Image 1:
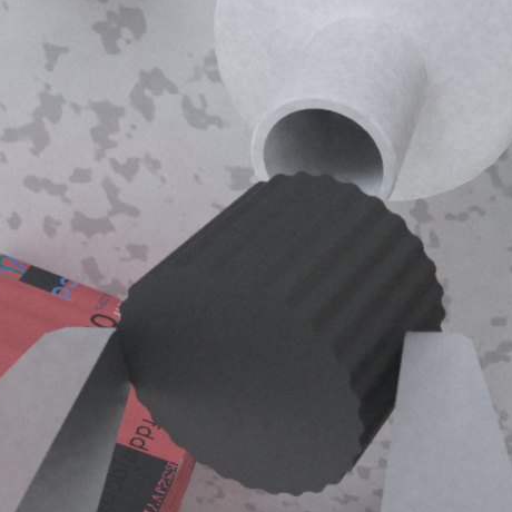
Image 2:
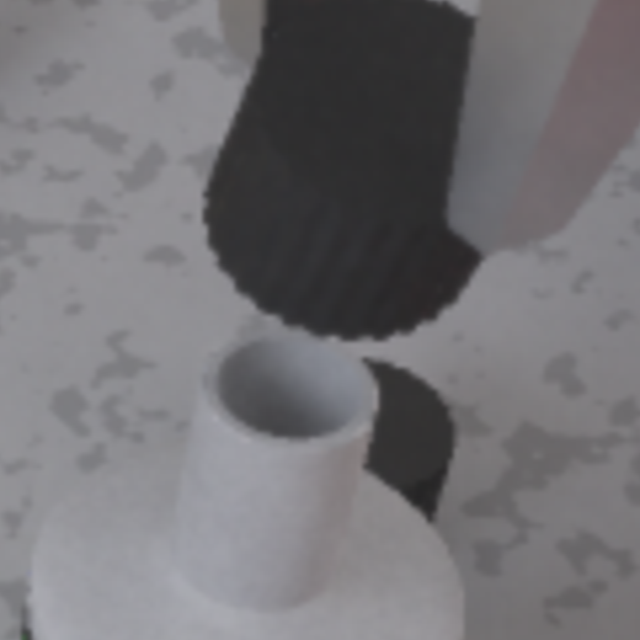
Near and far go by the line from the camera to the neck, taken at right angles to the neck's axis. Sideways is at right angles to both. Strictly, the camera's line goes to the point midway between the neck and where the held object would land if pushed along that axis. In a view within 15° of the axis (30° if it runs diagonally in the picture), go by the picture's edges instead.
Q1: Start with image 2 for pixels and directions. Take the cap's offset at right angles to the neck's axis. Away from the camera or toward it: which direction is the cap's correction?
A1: Toward the camera.

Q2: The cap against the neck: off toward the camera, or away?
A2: away

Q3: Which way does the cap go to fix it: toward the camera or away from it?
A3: Toward the camera, 5 mm.

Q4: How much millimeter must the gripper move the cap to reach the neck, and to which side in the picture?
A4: 1 mm to the left

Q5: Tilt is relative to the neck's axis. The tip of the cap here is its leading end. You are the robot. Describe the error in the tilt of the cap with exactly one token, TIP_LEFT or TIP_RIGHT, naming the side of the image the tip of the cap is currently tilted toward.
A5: TIP_LEFT

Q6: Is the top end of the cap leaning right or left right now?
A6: Right

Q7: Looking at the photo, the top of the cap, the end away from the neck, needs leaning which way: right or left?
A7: left

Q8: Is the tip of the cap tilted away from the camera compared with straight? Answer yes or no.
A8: yes

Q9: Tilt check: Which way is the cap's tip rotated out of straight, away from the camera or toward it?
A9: The tip is rotated 12° away from the camera.
